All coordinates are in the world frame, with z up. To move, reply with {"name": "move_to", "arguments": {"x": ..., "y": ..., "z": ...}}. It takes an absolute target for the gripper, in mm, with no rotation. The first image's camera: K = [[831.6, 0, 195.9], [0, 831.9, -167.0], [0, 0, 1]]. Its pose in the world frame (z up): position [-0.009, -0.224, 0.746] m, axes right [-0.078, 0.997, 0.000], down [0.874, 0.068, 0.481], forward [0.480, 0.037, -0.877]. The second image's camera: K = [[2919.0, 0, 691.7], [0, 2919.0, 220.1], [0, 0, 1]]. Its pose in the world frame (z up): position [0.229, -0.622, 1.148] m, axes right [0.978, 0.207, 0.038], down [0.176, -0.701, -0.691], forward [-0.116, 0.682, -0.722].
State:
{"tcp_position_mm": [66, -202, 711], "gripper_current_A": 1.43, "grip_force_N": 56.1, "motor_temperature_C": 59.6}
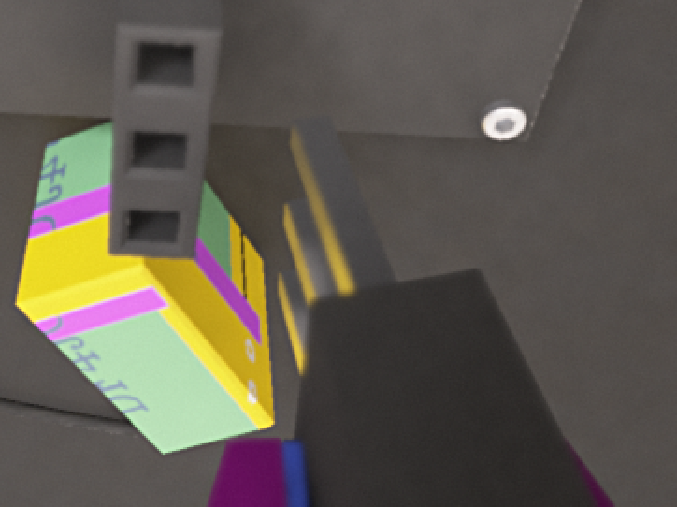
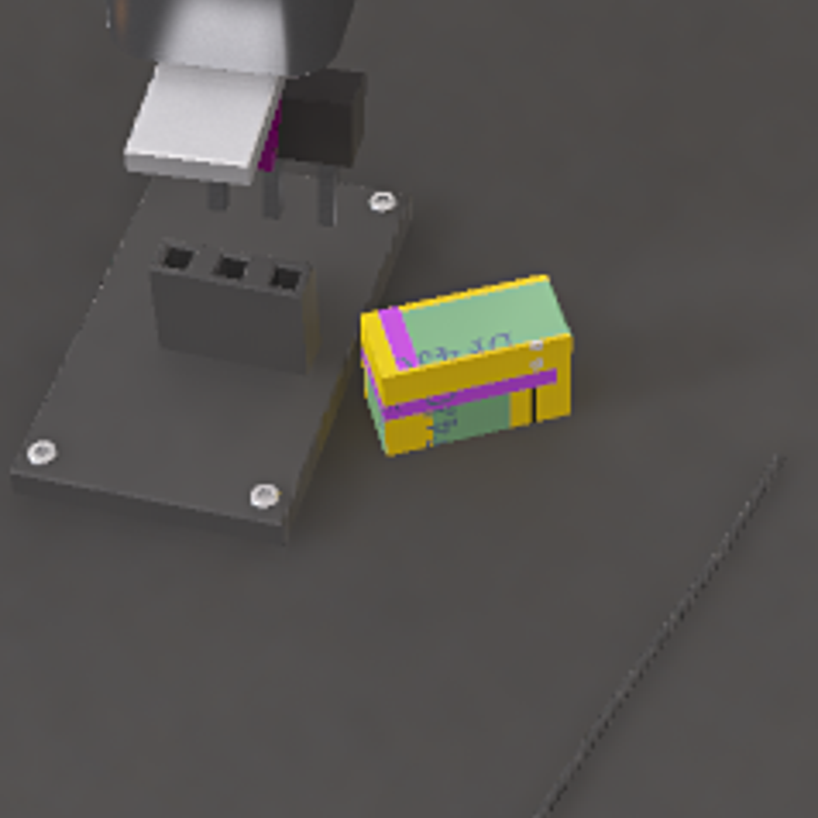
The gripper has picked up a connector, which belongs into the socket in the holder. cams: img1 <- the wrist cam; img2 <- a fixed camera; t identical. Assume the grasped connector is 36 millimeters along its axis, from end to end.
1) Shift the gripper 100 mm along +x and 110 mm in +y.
{"name": "move_to", "arguments": {"x": 166, "y": -92, "z": 711}}
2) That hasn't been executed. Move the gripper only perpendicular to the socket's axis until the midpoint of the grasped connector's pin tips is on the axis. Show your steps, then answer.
Now at [66, -202, 711]
Move by [-4, -15, 0]
x: 66 - 4 = 62
y: -202 - 15 = -217
z: 711 + 0 = 711
Final answer: {"name": "move_to", "arguments": {"x": 62, "y": -217, "z": 711}}
